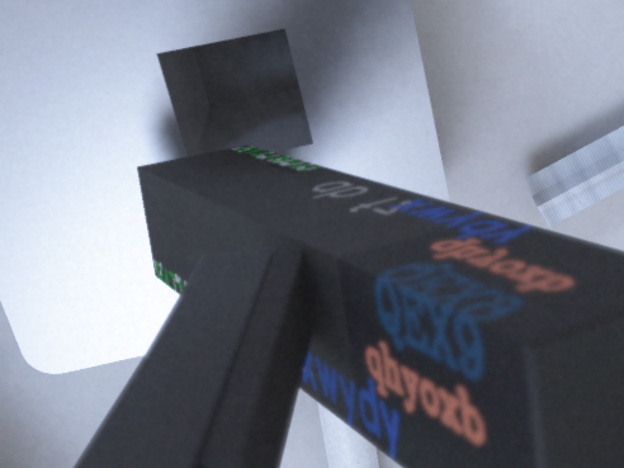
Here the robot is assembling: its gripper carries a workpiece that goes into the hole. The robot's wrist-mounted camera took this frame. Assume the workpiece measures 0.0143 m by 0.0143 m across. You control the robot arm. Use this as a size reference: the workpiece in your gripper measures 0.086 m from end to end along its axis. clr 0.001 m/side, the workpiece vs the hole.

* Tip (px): (201, 208)
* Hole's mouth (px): (237, 100)
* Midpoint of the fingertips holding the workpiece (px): (482, 277)
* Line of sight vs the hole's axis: 20°
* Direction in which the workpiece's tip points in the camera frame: [-0.55, -0.08, 0.83]
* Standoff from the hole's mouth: 0.0044 m
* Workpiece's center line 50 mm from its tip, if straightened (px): (135, 463)
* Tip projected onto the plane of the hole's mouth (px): (204, 194)
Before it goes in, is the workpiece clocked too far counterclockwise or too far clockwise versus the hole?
clockwise
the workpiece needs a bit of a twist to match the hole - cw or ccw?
ccw
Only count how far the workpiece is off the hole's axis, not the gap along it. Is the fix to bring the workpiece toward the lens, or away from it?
Toward the lens, 14.2 mm.
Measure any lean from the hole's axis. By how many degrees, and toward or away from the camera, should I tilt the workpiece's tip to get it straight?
21 degrees, toward the camera.
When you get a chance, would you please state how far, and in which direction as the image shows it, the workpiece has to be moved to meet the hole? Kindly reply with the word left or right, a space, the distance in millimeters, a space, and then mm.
right 1.1 mm
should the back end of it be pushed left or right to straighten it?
left
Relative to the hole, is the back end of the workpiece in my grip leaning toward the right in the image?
Yes
